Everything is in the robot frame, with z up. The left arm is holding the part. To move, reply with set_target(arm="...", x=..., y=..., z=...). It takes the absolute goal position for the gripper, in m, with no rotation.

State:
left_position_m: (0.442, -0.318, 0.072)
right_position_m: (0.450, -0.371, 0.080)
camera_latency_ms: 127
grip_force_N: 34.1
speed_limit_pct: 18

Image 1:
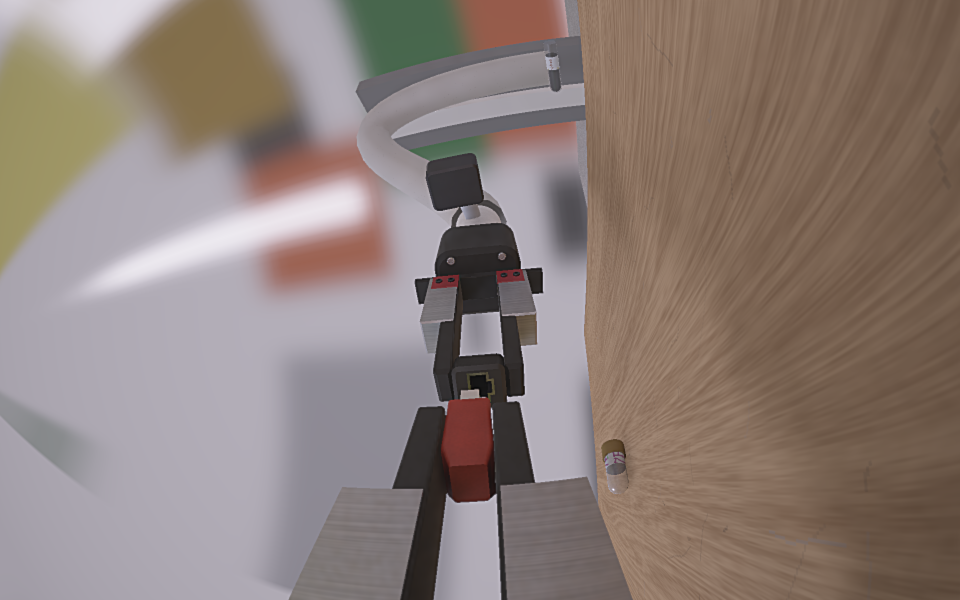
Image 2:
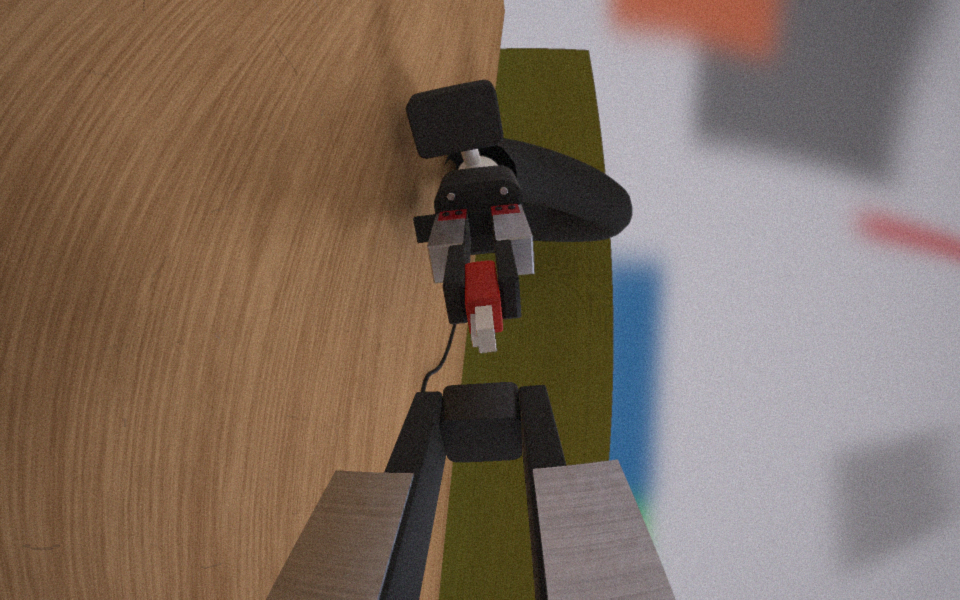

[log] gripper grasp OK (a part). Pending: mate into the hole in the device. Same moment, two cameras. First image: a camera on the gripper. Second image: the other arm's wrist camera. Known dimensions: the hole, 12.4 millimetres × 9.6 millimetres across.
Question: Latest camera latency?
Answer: 127 ms
